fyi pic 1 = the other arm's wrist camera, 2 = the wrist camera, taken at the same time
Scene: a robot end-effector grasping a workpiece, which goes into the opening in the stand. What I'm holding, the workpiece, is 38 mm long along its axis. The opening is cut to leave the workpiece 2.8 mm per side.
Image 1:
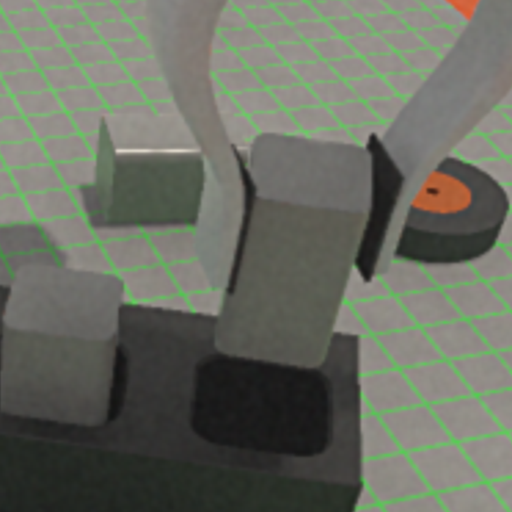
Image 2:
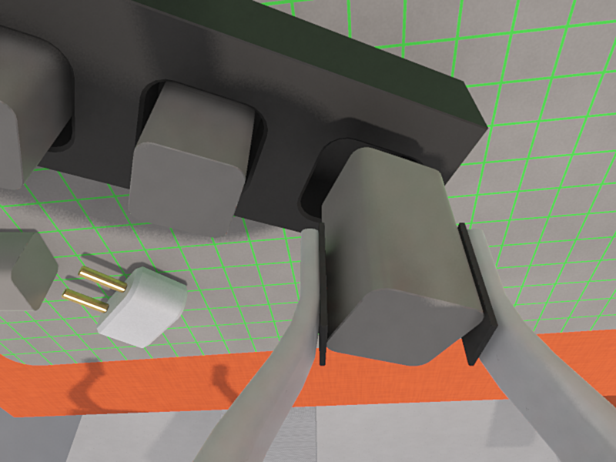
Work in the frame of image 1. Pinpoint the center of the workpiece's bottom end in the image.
[271, 326]

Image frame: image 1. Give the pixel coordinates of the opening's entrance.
[261, 403]

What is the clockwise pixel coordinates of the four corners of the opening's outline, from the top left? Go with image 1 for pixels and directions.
[200, 352], [328, 370], [328, 457], [191, 437]

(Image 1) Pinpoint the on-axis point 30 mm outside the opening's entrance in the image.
[290, 289]

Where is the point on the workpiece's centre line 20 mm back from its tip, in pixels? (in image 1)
[290, 250]

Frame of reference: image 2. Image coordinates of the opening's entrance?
[359, 191]

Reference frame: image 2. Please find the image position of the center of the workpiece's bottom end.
[379, 193]

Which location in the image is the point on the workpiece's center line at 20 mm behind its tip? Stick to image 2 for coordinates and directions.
[389, 256]

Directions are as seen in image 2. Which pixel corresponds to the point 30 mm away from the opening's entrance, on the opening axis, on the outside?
[371, 274]

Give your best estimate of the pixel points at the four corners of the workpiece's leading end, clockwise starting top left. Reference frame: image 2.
[357, 142], [447, 173], [397, 235], [317, 212]

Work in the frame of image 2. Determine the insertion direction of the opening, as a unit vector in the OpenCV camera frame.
[-0.01, -0.71, 0.70]

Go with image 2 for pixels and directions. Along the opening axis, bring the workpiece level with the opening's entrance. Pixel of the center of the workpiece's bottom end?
[373, 162]

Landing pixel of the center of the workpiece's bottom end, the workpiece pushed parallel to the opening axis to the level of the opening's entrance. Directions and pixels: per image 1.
[259, 372]

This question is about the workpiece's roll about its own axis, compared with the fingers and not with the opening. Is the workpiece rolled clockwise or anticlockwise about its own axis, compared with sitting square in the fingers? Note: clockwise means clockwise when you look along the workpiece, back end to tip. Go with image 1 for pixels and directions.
clockwise

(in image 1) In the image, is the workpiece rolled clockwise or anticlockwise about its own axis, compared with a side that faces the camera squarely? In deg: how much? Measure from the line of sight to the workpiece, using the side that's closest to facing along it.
6° anticlockwise

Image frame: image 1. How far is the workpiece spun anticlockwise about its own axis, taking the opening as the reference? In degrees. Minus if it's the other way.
-1

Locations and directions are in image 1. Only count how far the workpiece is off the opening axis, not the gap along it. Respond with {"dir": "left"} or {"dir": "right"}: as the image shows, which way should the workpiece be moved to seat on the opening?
{"dir": "right"}

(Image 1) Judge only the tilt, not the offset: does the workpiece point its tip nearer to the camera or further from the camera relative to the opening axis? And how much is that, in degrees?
2° further

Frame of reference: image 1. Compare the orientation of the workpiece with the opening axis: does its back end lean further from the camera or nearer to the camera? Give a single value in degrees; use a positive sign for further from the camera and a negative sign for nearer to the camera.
-2

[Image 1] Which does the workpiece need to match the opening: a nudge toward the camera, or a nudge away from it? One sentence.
It needs a nudge toward the camera.

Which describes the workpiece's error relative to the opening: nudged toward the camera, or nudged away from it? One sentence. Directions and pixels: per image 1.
It's nudged away from the camera.

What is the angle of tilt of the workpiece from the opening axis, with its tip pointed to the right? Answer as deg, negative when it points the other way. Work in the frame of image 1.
-1
